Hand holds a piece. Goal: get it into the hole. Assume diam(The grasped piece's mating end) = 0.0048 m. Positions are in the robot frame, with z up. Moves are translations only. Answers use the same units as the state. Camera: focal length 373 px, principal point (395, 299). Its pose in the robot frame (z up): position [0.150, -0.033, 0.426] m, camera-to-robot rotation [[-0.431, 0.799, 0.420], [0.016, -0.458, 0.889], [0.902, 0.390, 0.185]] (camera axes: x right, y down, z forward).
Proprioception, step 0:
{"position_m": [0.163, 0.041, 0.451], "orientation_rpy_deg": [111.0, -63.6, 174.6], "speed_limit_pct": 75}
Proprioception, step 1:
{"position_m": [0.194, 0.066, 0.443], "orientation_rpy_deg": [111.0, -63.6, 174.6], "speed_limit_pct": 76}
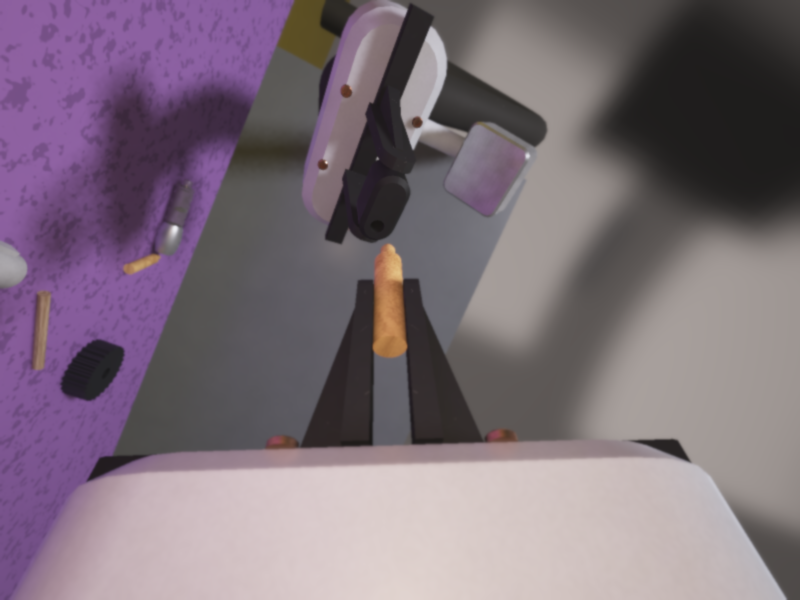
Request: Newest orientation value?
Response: [111.0, -63.6, 174.6]
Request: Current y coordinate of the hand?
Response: 0.066
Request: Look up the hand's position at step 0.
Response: [0.163, 0.041, 0.451]
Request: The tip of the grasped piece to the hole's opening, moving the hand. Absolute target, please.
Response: [0.192, 0.075, 0.437]
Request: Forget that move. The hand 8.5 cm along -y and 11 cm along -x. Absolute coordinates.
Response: [0.084, -0.019, 0.443]
